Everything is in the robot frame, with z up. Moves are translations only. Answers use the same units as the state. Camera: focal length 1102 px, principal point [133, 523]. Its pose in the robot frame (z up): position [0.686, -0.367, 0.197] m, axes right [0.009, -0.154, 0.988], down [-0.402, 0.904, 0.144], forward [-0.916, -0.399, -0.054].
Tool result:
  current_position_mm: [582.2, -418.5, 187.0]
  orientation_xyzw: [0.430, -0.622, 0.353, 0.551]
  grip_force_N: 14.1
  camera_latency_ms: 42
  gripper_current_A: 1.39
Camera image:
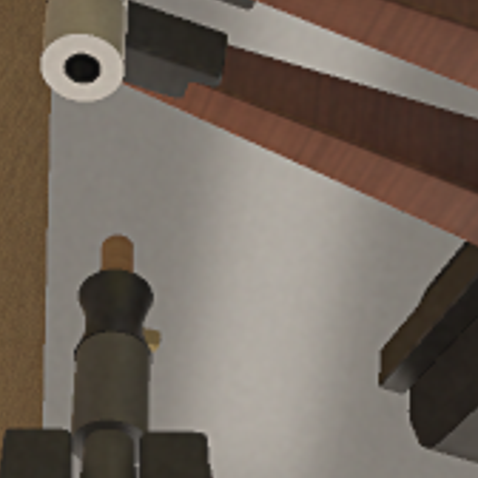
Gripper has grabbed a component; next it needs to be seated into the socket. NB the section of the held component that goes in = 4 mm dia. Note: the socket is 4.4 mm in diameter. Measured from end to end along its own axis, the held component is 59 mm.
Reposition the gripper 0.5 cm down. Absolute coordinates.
[582.2, -418.5, 182.0]
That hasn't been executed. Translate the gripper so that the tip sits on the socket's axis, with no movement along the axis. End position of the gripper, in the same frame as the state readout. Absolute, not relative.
[588.2, -418.1, 181.5]
